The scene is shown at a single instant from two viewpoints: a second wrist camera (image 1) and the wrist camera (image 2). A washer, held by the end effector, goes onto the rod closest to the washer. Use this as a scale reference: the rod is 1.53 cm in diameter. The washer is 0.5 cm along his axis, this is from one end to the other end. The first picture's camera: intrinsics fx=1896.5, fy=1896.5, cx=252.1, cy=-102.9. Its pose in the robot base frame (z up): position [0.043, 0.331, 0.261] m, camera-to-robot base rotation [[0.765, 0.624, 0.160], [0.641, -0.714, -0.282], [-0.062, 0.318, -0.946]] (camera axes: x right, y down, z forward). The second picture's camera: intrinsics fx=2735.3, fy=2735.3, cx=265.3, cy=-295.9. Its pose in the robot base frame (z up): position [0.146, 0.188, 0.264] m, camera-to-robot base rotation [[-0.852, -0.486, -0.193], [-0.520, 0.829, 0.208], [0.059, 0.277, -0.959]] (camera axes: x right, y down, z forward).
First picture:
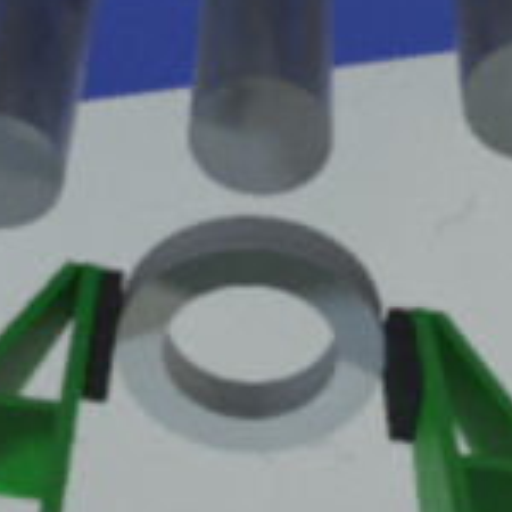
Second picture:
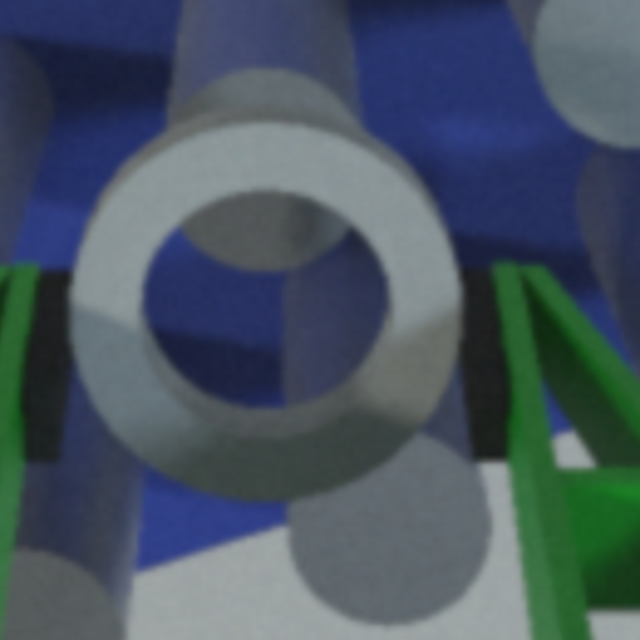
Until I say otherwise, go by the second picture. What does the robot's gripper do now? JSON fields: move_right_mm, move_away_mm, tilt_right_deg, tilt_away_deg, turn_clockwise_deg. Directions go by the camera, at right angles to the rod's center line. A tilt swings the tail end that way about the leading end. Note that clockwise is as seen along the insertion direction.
{"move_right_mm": -0.1, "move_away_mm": 0.1, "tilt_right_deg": 0, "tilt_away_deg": 0, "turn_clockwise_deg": 0}
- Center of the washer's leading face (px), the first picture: (251, 317)
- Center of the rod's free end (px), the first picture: (260, 137)
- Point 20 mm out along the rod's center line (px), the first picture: (254, 262)
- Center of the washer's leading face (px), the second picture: (265, 289)
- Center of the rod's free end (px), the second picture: (264, 169)
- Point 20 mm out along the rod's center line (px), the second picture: (264, 253)
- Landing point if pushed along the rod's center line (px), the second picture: (265, 169)
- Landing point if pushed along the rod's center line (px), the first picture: (259, 137)
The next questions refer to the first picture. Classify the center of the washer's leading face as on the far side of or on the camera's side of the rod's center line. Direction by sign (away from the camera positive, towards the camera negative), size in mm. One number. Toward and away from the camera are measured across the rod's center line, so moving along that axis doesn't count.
0.0
